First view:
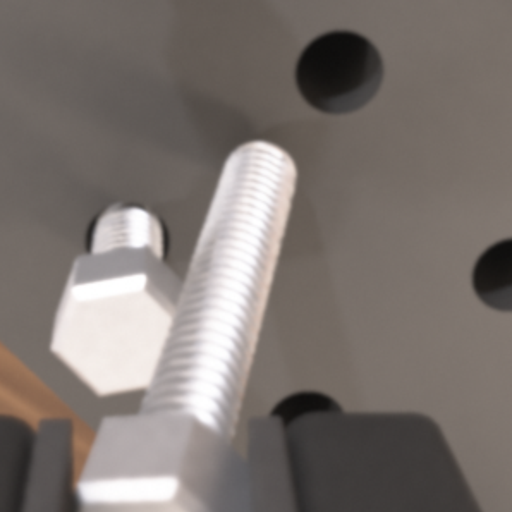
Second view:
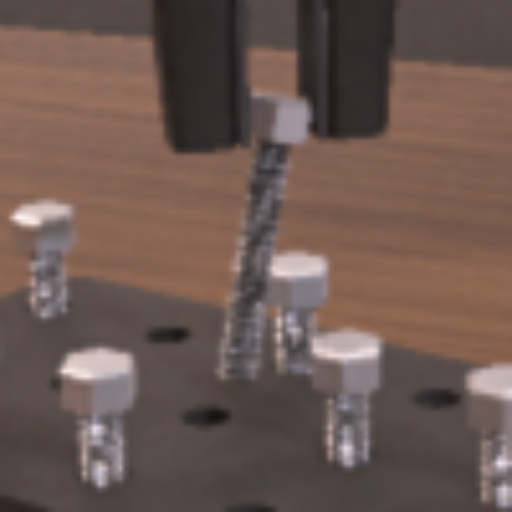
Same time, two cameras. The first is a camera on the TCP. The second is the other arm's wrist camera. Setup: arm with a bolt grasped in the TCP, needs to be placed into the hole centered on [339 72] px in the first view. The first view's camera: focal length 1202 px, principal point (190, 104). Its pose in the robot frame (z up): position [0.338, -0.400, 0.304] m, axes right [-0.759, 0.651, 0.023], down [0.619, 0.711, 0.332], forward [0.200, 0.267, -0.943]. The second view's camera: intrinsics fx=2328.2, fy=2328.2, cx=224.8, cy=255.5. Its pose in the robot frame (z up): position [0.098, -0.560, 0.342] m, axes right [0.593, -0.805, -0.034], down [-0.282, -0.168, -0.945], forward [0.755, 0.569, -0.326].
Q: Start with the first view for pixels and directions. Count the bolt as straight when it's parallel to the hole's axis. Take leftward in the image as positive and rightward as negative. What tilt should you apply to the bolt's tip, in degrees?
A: 14°

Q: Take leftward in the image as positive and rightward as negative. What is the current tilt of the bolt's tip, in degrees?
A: -14°

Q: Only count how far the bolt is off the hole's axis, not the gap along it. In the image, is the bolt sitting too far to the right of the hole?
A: No

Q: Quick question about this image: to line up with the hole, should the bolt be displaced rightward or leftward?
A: It should be displaced rightward.

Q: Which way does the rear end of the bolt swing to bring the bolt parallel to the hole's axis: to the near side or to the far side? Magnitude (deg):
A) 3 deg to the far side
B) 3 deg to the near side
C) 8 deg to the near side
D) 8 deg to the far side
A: B

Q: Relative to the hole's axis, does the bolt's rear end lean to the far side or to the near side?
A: Far side

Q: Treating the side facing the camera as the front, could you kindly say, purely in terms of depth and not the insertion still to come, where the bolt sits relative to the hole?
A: Behind it

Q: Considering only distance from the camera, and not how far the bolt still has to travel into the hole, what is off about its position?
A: It is too far from the camera

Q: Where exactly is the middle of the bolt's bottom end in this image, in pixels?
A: (261, 171)

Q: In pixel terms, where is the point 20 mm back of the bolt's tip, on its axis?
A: (219, 311)

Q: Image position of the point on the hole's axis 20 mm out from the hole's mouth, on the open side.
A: (380, 163)

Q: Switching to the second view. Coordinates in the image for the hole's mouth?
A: (205, 416)

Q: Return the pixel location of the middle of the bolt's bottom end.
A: (236, 376)

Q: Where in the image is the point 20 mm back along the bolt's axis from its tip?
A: (256, 246)

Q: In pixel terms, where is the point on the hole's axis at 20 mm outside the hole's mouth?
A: (200, 288)

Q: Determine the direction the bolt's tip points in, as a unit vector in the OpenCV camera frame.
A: [-0.15, 0.97, 0.16]

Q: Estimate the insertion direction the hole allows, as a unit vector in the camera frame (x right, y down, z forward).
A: [0.03, 0.94, 0.33]

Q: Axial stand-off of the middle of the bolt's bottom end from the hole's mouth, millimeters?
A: 2.6 mm

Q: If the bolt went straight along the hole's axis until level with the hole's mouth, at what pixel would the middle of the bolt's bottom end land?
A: (236, 392)

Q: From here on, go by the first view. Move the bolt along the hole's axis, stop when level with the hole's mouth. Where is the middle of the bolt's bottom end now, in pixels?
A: (259, 159)

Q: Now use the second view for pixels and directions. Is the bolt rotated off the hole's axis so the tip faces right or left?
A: Left

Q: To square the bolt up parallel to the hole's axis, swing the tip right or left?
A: Right

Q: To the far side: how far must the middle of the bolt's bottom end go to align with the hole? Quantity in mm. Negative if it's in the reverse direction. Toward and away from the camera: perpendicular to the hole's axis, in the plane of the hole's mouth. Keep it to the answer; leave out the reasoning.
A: -9.0

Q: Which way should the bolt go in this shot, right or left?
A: It should go left.

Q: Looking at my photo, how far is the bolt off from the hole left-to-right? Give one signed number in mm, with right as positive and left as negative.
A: +4.8 mm
